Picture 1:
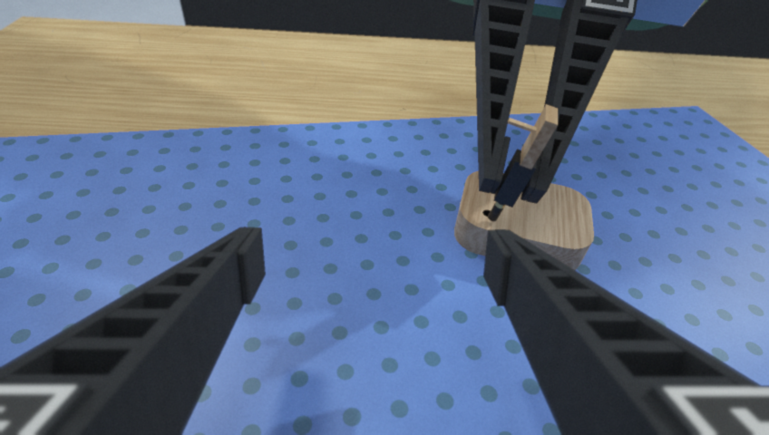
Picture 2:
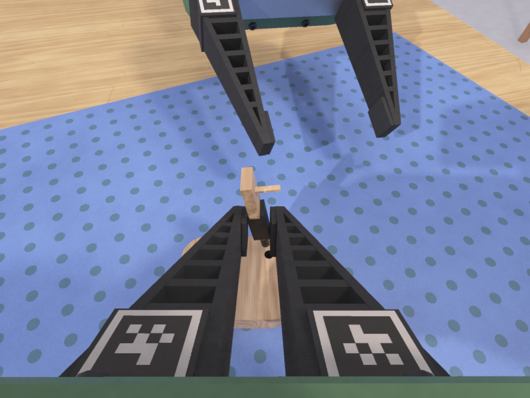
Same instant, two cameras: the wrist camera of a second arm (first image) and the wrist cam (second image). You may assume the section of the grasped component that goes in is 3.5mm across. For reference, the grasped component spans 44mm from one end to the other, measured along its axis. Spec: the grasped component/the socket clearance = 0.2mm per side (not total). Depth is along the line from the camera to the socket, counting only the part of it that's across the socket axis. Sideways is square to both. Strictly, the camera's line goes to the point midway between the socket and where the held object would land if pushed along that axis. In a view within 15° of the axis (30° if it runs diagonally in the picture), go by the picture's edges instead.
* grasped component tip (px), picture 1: [492, 218]
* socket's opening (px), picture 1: [488, 213]
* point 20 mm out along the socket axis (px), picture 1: [501, 169]
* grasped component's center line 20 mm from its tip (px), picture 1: [515, 176]
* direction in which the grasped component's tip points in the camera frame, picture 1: [-0.22, 0.68, 0.70]
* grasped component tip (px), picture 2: [265, 244]
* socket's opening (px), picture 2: [268, 254]
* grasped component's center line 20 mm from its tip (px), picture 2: [258, 219]
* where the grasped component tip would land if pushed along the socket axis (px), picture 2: [265, 245]
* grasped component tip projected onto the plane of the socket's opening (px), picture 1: [491, 221]
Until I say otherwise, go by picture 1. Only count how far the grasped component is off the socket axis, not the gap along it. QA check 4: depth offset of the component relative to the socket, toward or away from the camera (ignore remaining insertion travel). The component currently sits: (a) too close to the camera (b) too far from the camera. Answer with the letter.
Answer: a
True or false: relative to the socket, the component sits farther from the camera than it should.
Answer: False
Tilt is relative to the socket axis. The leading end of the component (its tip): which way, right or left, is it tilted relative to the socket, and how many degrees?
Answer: Left, 9°
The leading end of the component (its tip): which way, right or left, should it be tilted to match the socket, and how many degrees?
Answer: Right, 9°
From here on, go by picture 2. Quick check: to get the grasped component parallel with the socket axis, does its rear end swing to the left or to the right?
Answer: right
